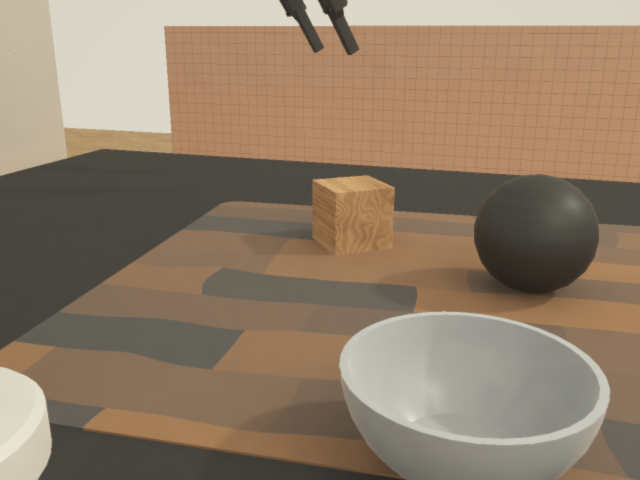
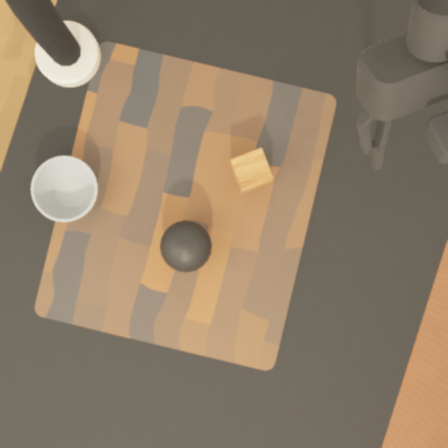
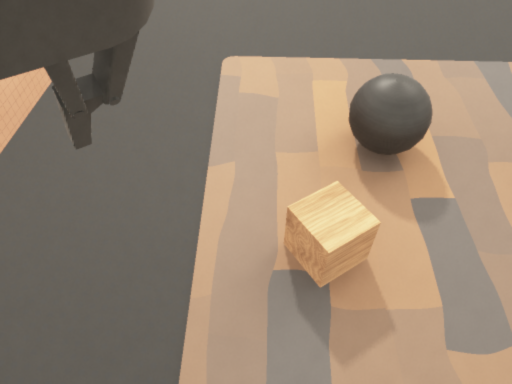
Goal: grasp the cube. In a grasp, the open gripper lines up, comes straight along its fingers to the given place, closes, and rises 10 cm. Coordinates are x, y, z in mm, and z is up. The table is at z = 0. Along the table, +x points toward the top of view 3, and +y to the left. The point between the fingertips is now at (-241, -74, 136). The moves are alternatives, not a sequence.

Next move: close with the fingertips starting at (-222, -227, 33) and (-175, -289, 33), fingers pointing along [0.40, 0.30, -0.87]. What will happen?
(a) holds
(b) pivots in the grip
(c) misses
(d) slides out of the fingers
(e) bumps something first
a

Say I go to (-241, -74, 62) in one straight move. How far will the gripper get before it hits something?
All the way

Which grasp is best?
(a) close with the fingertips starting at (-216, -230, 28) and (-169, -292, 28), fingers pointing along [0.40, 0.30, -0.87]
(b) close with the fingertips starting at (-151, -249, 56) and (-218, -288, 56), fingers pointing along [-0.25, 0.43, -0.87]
(a)

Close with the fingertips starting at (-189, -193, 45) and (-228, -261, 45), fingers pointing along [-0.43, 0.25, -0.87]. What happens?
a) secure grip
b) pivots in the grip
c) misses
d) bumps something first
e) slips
e

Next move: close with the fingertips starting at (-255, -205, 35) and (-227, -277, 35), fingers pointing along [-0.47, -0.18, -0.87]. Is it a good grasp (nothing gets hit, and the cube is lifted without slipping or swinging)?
No.

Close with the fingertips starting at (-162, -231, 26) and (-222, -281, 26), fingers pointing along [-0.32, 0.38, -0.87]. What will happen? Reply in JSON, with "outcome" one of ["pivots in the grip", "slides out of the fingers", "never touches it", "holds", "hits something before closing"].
{"outcome": "holds"}

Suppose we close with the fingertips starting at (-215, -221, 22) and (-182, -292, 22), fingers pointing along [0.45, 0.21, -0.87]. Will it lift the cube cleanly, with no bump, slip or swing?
Yes.

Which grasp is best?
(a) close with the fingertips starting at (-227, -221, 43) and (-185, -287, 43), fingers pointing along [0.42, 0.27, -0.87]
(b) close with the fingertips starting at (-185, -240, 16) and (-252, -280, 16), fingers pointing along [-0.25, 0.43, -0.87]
(a)

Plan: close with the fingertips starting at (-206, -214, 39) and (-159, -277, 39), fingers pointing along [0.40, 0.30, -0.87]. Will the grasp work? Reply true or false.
true
